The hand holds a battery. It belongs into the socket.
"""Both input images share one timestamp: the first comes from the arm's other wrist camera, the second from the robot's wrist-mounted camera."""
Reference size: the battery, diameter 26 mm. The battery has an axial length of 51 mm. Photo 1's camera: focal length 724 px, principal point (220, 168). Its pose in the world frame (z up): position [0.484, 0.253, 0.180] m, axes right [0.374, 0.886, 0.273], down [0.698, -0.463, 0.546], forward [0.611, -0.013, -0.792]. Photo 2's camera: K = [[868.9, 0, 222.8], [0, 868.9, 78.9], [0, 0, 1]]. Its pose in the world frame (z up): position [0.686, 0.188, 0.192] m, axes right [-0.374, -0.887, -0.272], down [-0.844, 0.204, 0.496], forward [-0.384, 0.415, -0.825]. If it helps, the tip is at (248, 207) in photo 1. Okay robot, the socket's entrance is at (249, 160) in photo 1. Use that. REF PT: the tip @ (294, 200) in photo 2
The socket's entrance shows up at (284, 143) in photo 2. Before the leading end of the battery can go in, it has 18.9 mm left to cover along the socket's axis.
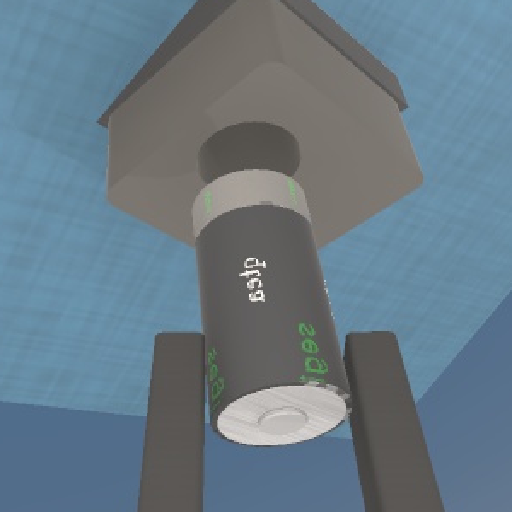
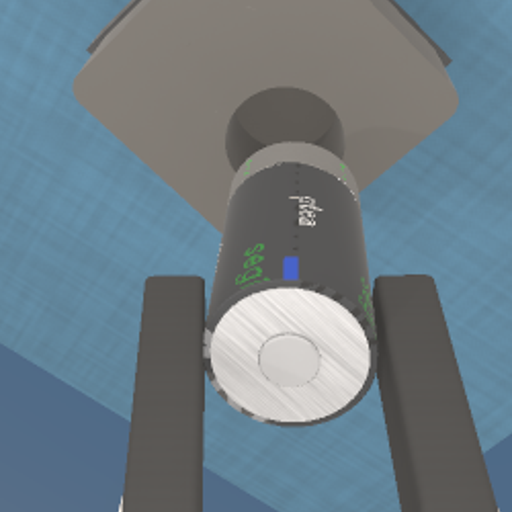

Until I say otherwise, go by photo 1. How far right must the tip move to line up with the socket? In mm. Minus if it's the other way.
+1.6
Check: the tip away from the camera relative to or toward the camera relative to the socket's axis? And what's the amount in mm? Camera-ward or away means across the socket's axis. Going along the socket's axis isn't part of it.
4.5 mm toward
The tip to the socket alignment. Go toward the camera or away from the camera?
away
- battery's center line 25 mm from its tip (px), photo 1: (263, 300)
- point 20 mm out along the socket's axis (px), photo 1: (258, 222)
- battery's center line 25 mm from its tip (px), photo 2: (292, 266)
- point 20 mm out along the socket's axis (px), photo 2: (283, 183)
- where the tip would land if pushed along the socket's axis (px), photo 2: (294, 161)
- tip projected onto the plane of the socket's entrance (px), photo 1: (240, 148)
